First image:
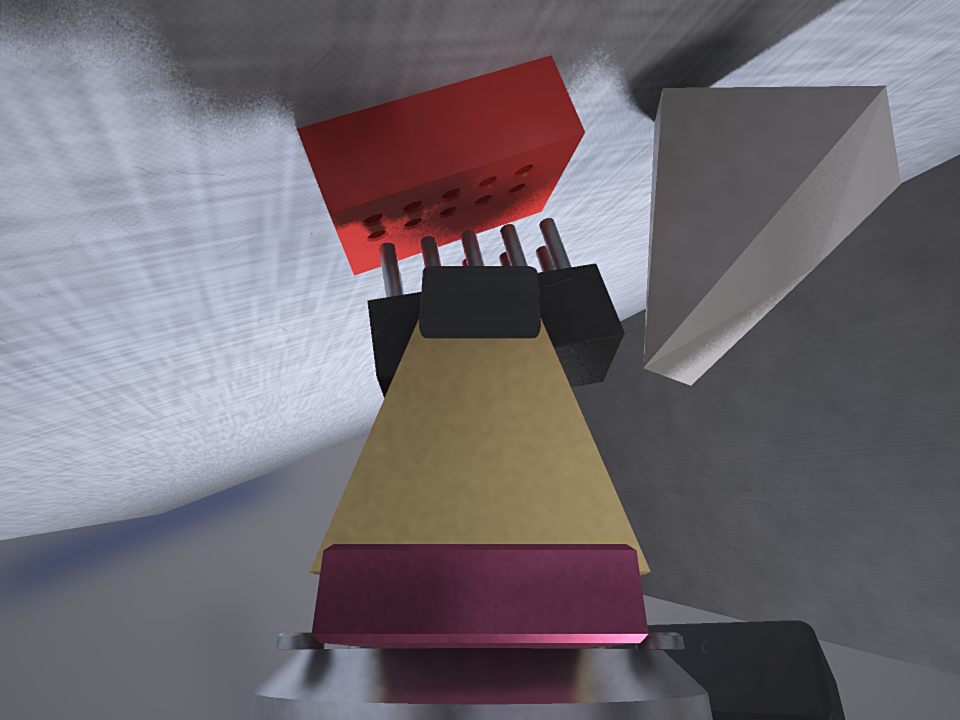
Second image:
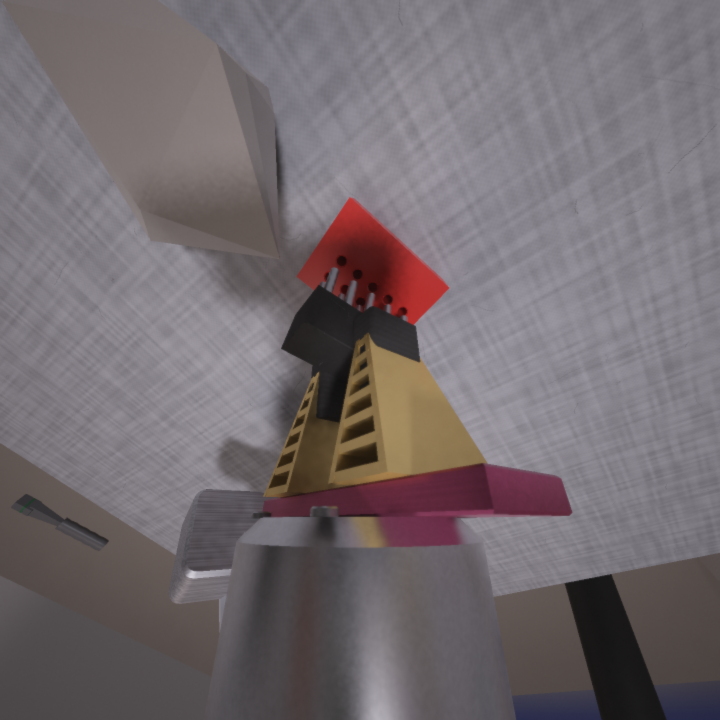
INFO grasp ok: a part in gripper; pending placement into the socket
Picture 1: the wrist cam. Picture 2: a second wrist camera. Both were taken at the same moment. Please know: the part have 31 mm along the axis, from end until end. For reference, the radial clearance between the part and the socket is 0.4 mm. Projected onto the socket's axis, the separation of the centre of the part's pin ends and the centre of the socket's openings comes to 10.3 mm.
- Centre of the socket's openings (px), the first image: [450, 204]
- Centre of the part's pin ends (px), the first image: [468, 249]
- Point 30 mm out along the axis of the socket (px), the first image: [504, 338]
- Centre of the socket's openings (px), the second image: [366, 295]
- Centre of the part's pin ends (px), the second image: [365, 302]
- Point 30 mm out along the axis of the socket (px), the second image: [360, 320]
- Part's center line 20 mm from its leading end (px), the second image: [355, 342]
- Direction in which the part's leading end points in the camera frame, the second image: [0.17, -0.79, 0.59]
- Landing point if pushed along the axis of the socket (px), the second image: [366, 294]
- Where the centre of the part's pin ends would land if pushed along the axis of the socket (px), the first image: [450, 204]

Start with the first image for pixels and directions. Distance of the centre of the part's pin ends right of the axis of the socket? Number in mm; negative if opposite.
0.0

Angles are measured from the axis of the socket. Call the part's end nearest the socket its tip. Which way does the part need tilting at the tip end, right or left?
Left

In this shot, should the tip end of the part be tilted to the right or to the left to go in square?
It should be tilted to the left.

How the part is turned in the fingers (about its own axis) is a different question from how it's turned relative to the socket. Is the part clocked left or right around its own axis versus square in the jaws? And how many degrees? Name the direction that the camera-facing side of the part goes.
0°

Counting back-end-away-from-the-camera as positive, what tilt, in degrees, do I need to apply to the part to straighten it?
25 degrees

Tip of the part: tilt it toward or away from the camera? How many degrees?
Toward, 25°

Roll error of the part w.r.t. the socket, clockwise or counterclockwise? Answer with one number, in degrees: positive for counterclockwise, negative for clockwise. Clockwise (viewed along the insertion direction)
0

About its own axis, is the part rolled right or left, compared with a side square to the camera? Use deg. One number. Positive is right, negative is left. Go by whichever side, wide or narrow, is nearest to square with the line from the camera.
9

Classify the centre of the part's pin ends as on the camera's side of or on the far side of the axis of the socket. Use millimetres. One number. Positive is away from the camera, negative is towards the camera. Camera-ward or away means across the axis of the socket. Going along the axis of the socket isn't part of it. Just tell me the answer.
0.1

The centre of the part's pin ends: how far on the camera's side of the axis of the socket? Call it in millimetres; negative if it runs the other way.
-0.1
